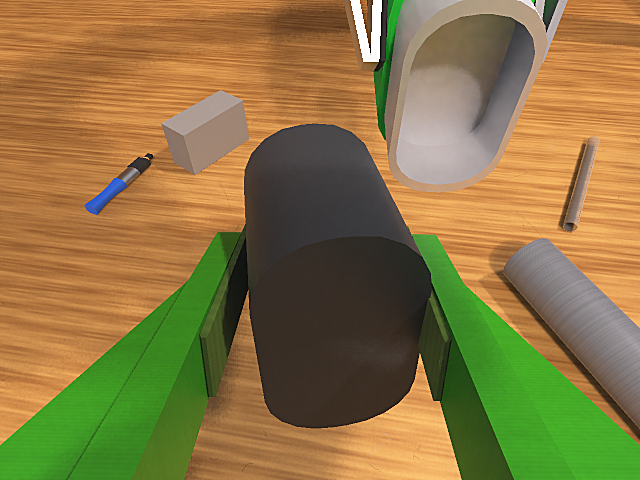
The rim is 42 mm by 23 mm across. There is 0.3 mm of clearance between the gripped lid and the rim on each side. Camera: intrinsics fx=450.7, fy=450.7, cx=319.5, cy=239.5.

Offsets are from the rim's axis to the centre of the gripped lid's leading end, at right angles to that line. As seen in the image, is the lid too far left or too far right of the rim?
Too far left

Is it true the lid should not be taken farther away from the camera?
Yes

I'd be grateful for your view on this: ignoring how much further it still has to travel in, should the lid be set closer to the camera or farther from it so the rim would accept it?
closer

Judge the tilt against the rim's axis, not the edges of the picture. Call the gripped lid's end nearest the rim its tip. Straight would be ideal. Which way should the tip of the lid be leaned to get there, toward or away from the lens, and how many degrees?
Toward the lens, 12.5°

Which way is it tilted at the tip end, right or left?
left
